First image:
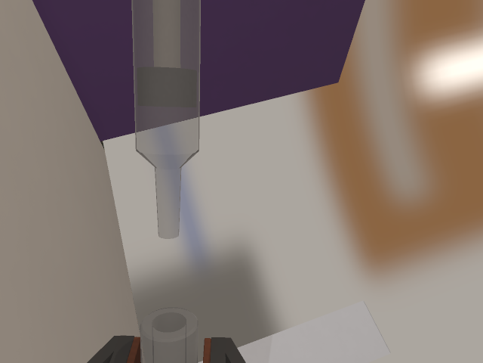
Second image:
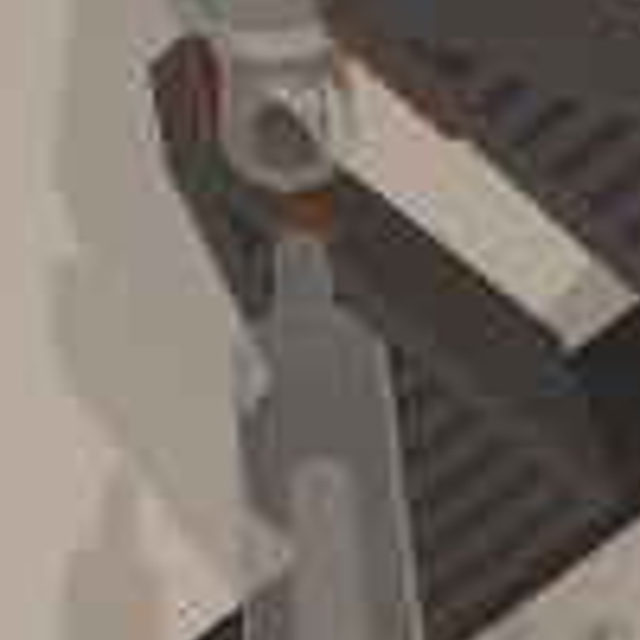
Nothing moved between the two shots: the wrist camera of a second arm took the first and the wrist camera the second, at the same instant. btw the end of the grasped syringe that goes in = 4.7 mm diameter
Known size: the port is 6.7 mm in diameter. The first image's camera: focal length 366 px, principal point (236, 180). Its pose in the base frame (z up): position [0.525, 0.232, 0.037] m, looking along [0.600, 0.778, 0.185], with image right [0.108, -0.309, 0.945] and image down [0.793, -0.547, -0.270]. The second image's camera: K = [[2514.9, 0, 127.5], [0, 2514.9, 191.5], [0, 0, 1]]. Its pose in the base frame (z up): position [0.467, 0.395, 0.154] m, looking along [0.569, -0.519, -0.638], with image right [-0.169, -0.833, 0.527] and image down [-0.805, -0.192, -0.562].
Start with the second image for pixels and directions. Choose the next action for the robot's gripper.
It's lined up and straight, so push it straight in.
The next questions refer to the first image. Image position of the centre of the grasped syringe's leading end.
(168, 235)
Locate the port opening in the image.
(169, 321)
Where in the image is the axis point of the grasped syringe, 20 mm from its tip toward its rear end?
(167, 126)
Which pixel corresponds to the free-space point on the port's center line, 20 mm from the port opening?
(168, 224)
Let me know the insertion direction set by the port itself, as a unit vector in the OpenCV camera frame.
[-0.03, 0.98, 0.21]
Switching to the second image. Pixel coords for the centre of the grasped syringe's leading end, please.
(299, 250)
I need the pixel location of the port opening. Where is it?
(289, 135)
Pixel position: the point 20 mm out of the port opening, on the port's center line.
(300, 264)
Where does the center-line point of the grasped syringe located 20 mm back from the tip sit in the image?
(312, 401)
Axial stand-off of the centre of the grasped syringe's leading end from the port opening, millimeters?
17.9 mm
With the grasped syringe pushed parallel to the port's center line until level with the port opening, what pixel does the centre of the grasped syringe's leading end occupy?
(289, 135)
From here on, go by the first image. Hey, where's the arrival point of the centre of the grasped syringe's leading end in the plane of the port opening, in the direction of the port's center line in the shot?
(169, 321)
